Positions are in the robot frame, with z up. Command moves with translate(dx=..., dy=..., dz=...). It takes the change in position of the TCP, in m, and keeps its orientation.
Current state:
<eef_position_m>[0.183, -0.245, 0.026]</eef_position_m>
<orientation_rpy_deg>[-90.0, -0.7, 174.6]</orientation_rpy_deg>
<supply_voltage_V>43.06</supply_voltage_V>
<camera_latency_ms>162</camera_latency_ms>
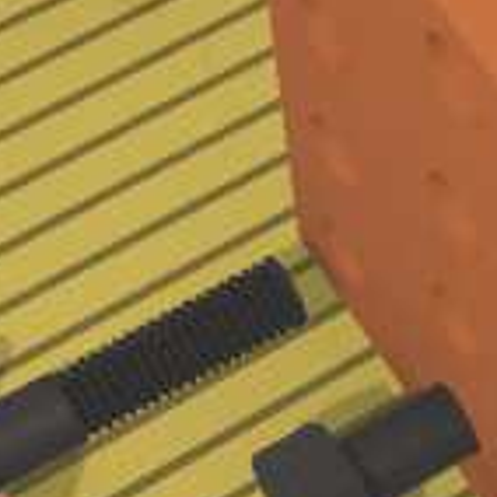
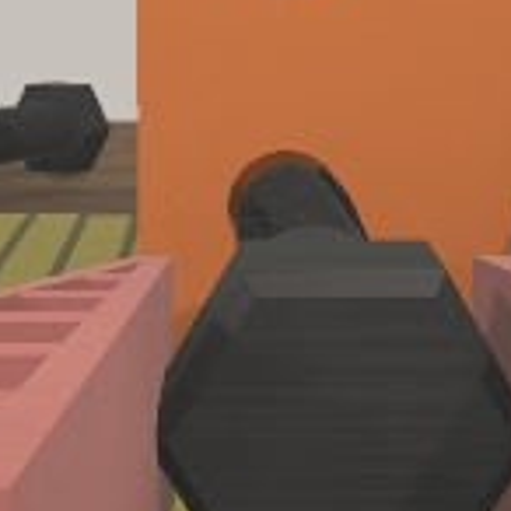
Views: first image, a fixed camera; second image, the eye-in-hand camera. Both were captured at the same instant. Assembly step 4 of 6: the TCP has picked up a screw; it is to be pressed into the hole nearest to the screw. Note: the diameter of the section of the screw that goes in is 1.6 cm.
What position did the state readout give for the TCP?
[0.183, -0.245, 0.026]

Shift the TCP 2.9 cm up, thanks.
translate(dx=0.000, dy=0.000, dz=0.029)
